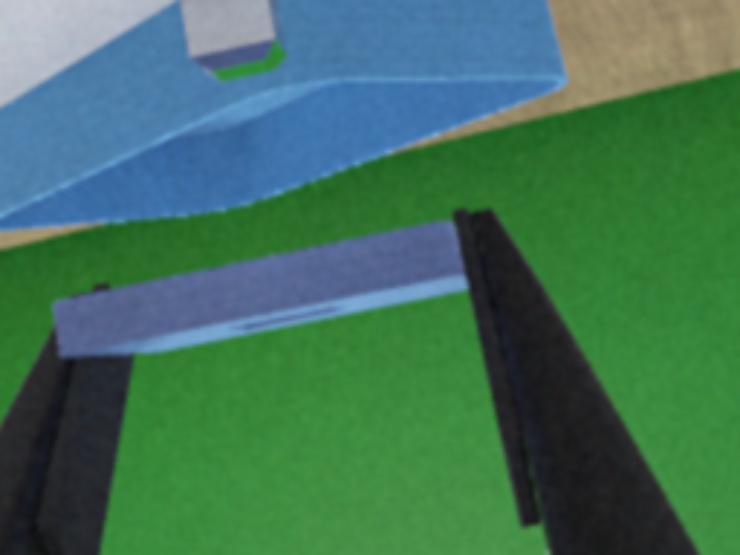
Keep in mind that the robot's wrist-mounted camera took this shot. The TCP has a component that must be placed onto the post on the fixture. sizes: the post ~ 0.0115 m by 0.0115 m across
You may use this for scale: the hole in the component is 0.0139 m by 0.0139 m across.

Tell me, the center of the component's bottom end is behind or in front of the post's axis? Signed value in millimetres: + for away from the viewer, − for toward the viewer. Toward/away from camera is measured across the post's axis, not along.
0
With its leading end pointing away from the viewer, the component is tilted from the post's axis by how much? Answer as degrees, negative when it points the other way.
0.1
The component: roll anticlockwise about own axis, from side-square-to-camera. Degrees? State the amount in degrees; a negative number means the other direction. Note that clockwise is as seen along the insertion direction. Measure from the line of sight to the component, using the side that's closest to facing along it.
8.4
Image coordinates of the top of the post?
(243, 71)
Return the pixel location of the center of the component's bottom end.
(279, 270)
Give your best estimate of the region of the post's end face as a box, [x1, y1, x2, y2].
[210, 59, 274, 82]
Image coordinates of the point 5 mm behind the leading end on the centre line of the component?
(286, 309)
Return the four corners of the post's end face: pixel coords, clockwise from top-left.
(210, 71), (265, 59), (274, 70), (221, 82)
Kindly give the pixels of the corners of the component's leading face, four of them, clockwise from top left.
(47, 302), (451, 218), (460, 245), (151, 309)
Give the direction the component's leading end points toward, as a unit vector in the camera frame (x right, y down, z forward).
[-0.19, -0.94, 0.27]
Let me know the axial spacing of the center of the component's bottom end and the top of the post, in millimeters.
27 mm
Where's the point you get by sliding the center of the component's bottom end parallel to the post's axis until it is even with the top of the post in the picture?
(242, 70)
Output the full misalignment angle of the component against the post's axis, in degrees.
0.1°
